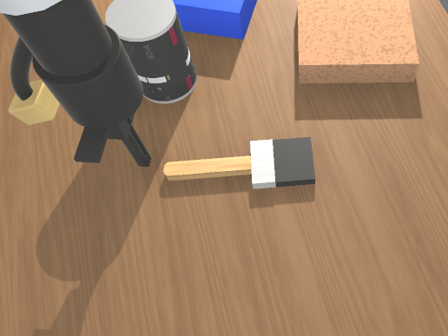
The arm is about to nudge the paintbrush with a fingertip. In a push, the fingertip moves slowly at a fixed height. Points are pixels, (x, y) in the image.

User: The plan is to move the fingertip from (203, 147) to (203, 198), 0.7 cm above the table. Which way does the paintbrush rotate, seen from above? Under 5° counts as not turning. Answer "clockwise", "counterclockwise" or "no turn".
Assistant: counterclockwise
